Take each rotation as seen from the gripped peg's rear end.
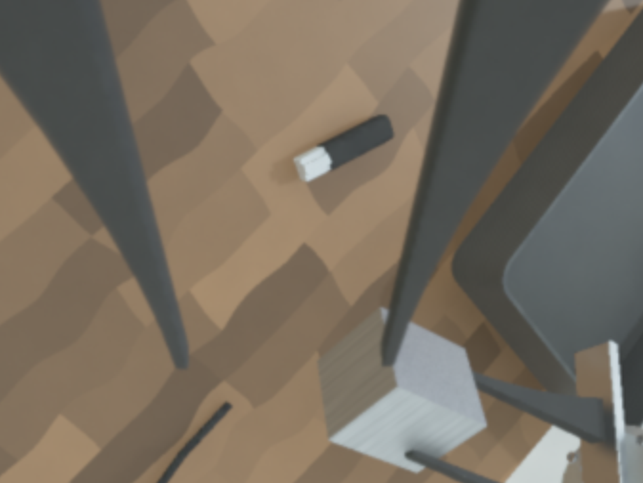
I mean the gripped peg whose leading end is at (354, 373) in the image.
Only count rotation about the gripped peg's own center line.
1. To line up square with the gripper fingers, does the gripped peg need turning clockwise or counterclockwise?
counterclockwise
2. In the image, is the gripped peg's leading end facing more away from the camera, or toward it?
toward
